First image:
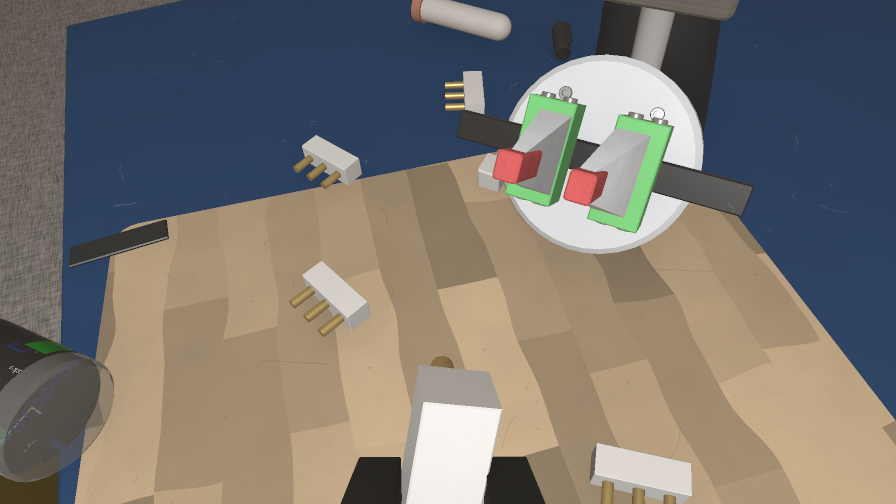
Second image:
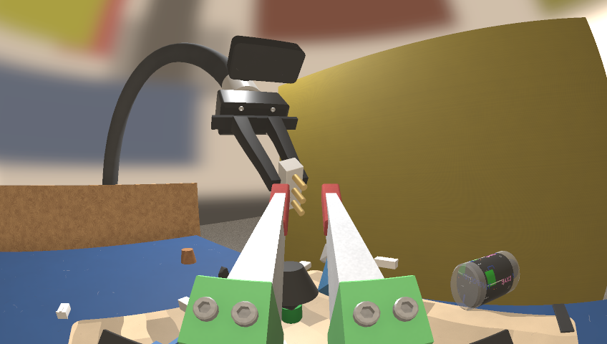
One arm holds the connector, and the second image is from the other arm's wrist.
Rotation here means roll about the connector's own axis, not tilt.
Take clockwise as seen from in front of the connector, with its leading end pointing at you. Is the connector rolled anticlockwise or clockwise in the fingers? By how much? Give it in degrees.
9° anticlockwise

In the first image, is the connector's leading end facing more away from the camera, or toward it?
away
